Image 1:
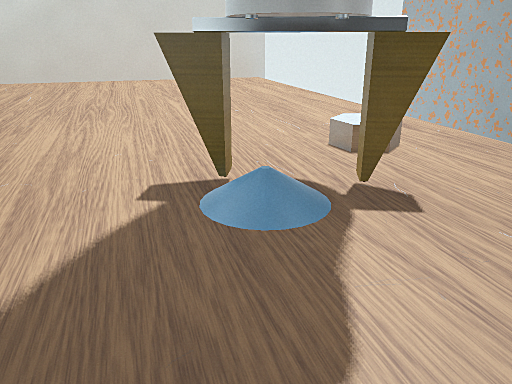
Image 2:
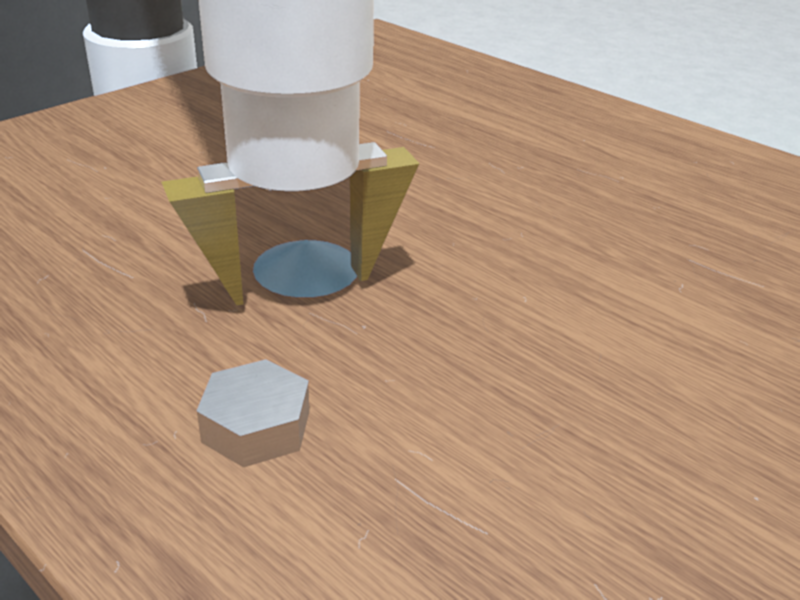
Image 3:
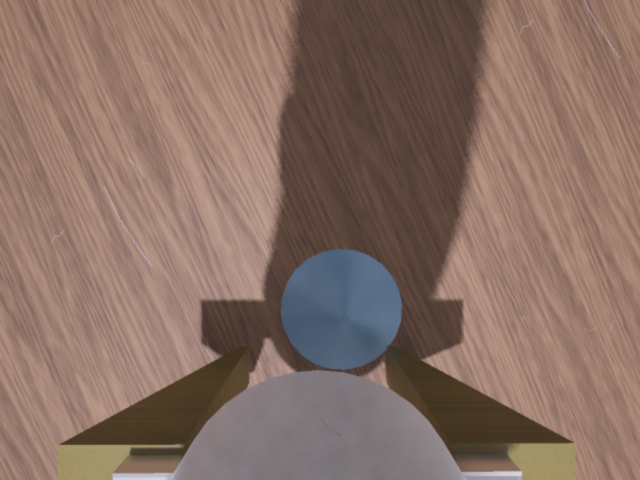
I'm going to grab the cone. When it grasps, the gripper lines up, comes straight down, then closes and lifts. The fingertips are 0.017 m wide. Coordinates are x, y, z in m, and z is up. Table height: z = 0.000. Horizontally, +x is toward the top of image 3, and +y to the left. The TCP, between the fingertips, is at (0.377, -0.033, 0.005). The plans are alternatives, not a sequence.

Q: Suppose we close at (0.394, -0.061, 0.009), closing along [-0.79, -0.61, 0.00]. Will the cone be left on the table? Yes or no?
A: Yes

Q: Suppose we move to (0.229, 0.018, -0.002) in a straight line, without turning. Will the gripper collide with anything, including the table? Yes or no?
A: Yes

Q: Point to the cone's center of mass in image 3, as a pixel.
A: (342, 312)
